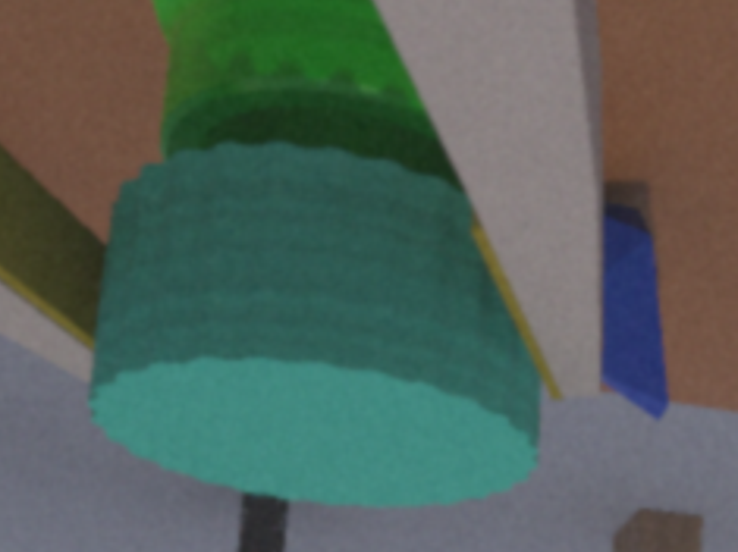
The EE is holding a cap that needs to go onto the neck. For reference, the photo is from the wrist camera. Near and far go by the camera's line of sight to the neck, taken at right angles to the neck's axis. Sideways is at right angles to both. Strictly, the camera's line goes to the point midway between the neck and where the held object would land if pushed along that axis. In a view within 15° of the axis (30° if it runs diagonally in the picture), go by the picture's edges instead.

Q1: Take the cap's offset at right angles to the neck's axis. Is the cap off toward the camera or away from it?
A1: toward
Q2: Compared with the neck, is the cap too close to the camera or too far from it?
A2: Too close
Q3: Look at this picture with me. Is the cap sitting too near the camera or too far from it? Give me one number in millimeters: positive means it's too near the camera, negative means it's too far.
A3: +1.3 mm
